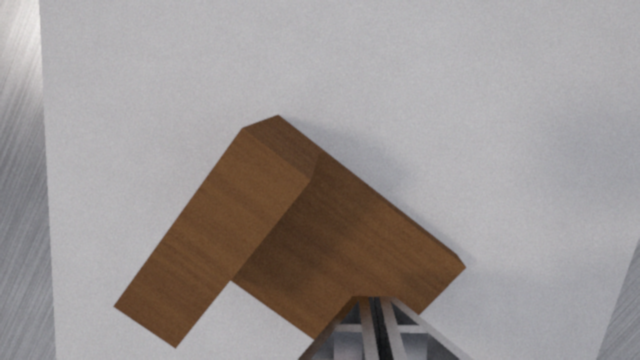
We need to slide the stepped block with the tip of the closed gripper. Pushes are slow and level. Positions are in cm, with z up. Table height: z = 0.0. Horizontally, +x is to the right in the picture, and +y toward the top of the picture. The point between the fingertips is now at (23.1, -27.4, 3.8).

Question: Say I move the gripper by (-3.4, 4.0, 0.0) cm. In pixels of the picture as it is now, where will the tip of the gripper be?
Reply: (252, 180)

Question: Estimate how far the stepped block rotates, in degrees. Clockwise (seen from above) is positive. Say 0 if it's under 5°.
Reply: -15

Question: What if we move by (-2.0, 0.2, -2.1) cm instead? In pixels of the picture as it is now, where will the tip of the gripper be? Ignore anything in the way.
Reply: (310, 272)
